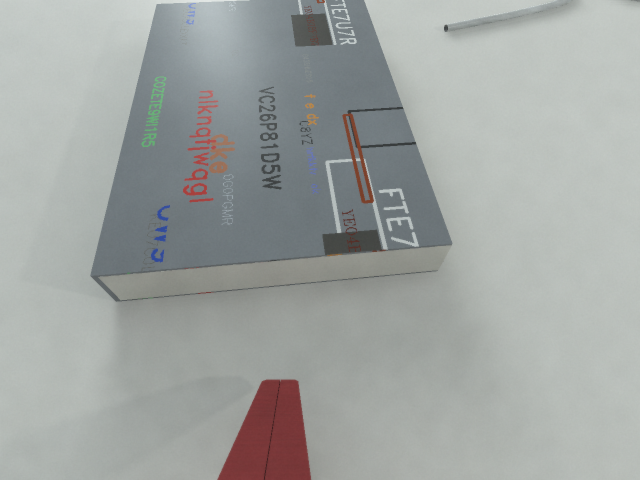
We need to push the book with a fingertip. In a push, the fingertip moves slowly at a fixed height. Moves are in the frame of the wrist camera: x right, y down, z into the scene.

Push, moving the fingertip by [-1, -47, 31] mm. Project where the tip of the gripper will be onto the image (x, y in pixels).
[286, 232]

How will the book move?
It slides along with almost no turn.
